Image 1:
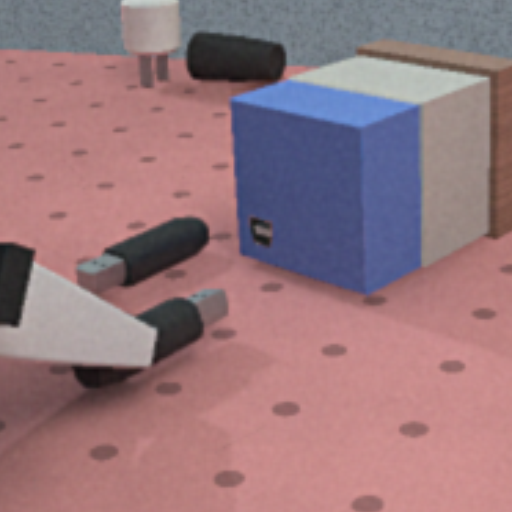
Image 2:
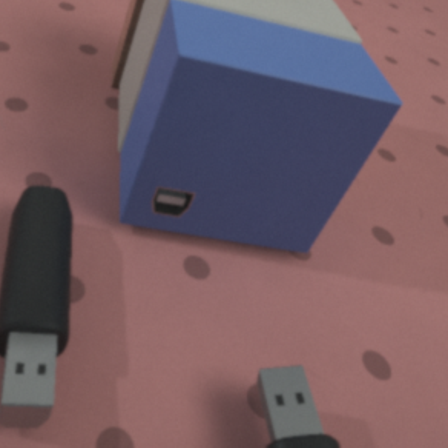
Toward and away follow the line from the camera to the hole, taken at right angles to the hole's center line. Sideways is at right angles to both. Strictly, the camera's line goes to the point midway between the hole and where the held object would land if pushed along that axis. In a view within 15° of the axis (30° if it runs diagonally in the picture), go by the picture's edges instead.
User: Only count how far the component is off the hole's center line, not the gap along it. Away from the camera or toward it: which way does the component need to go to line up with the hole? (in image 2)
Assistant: toward
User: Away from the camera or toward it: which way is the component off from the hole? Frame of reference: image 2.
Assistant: away
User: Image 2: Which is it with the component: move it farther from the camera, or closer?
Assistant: Move it closer to the camera, 11 mm.
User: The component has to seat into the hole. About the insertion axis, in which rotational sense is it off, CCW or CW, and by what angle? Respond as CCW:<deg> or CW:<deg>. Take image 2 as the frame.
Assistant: CCW:16
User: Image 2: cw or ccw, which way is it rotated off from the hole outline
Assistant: ccw
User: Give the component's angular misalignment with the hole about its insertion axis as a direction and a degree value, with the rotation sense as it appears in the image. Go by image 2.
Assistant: anticlockwise 16 deg
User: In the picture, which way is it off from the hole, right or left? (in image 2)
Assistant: right
